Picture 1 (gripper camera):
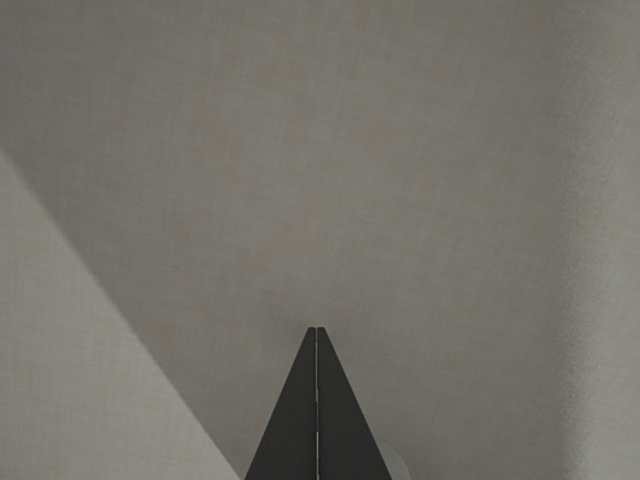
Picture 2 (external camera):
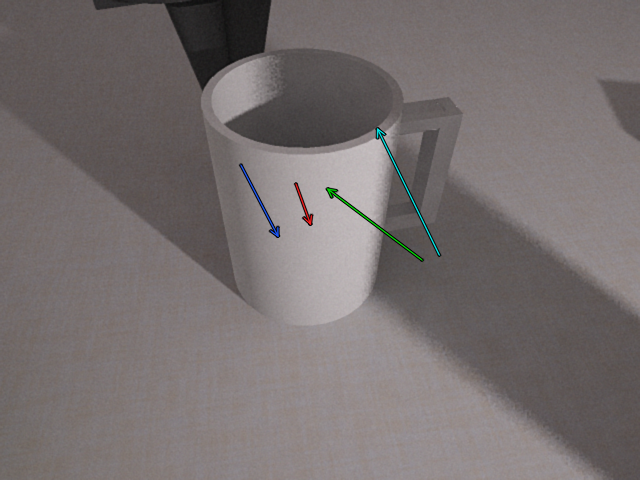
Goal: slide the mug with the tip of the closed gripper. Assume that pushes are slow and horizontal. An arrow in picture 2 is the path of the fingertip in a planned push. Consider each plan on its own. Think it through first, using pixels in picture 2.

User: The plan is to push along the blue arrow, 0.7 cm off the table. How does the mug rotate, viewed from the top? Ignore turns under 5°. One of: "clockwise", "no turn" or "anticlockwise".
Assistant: Center of mass: (319, 201)
Path: (240, 164) to (277, 236)
Looking along the push, its line passes 1.4 cm right of the center of mass.
Pushing on the right turns it counterclockwise.
Answer: anticlockwise

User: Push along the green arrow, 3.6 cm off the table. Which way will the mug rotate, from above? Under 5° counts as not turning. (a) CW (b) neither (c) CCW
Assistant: Center of mass: (319, 201)
Path: (422, 260) to (327, 189)
Looking along the push, its line passes 1.3 cm right of the center of mass.
Pushing on the right turns it counterclockwise.
Answer: c
